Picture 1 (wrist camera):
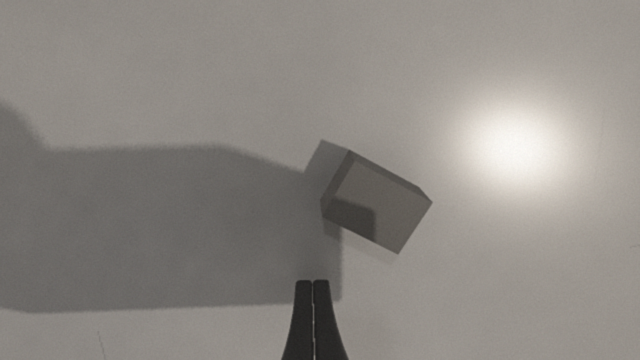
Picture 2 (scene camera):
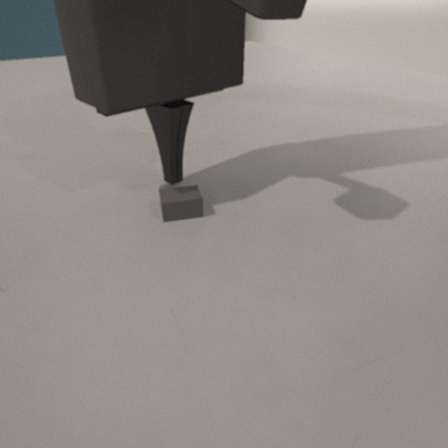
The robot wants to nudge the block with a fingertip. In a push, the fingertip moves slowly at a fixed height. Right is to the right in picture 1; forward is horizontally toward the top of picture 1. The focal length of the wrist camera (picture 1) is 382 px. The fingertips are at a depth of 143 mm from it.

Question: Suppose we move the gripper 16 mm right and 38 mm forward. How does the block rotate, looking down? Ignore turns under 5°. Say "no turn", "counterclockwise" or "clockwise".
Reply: clockwise
